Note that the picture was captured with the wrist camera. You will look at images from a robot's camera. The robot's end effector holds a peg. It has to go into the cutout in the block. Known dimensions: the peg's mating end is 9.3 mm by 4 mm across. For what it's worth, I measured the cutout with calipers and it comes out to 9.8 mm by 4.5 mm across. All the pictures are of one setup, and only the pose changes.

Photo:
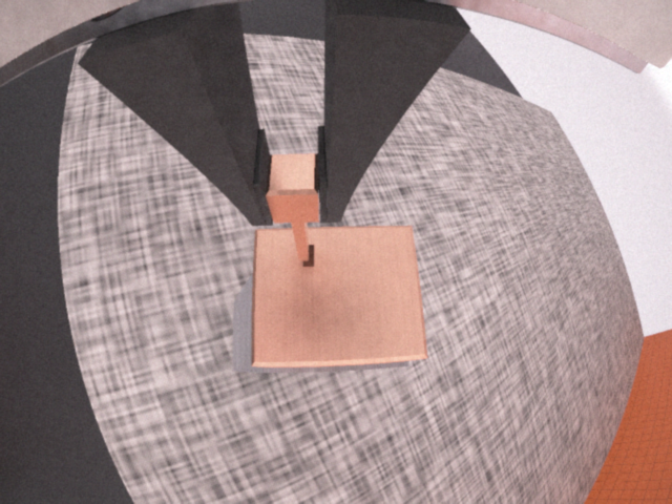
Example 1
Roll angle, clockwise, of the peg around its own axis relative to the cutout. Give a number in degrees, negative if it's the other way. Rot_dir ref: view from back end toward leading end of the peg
0.7
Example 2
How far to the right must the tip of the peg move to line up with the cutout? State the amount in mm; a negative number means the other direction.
1.6
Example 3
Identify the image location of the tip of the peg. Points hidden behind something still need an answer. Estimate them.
(303, 250)
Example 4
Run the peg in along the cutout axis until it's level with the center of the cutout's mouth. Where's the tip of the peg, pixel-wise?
(304, 252)

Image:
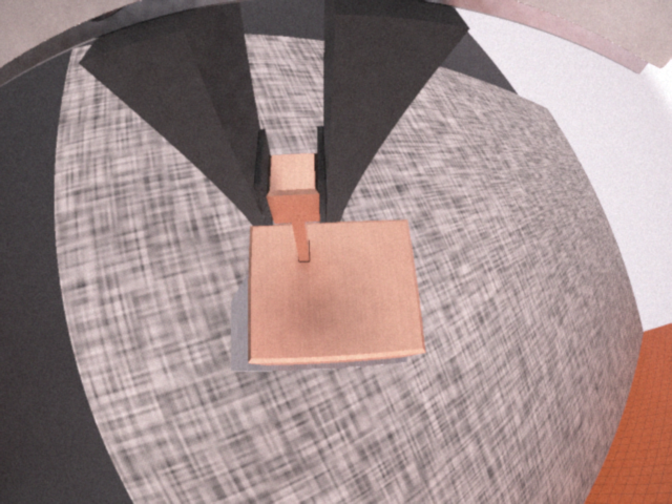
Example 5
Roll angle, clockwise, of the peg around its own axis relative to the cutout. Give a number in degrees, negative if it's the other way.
0.0
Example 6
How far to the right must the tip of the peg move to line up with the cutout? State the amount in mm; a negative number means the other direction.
0.0
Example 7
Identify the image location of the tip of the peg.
(303, 250)
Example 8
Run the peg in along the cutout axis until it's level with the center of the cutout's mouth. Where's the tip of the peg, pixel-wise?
(304, 250)
